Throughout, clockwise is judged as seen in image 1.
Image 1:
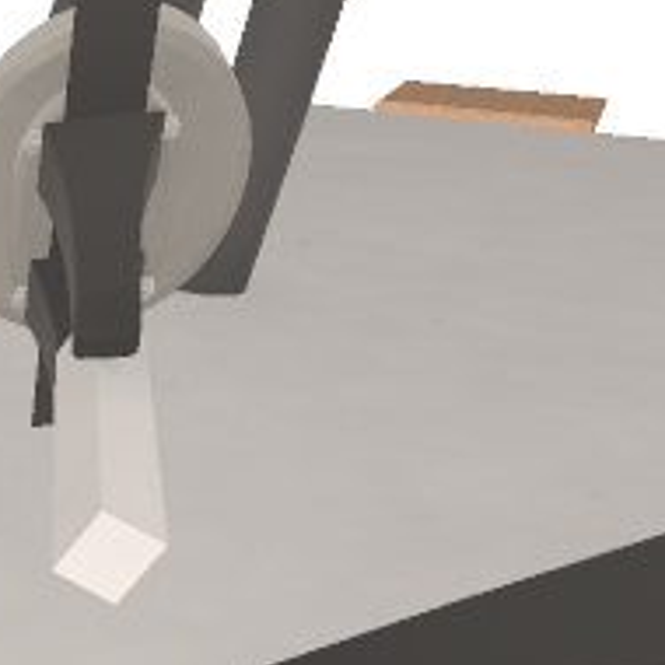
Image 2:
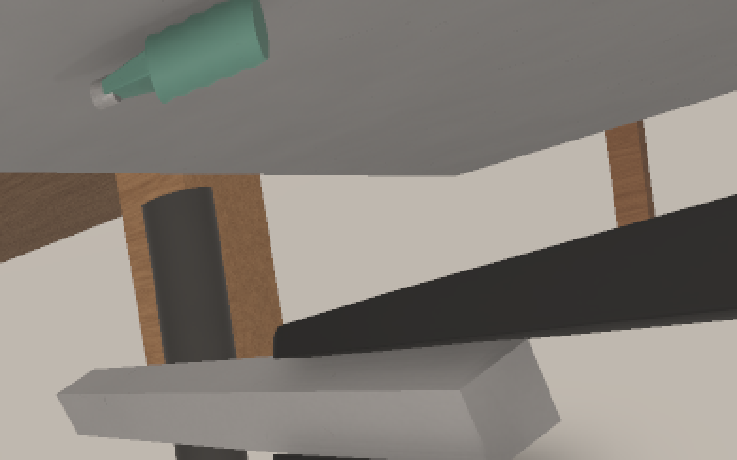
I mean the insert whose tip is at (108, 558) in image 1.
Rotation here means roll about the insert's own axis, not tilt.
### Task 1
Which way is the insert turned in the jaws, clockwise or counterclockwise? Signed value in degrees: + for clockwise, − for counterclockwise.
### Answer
31
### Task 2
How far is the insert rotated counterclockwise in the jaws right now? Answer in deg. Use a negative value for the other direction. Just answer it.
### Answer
-31
